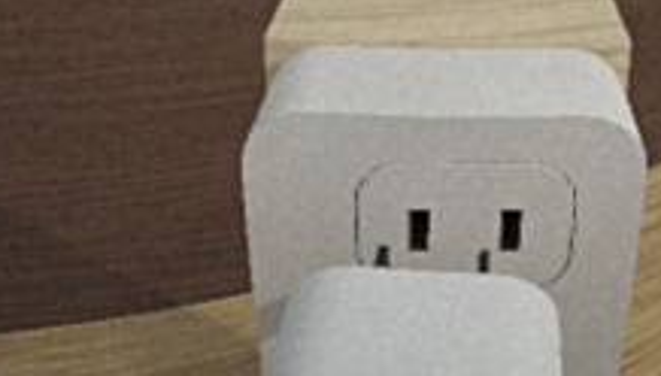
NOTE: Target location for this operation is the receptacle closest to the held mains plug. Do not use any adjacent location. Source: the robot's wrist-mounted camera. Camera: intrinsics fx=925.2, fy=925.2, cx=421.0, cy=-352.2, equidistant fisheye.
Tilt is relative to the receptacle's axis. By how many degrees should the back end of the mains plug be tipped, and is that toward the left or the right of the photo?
3°, toward the right.
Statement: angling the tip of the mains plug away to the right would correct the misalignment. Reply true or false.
false
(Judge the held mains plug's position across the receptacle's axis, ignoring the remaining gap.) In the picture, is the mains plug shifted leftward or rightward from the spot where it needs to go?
It's shifted leftward.
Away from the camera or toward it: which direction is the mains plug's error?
Toward the camera.
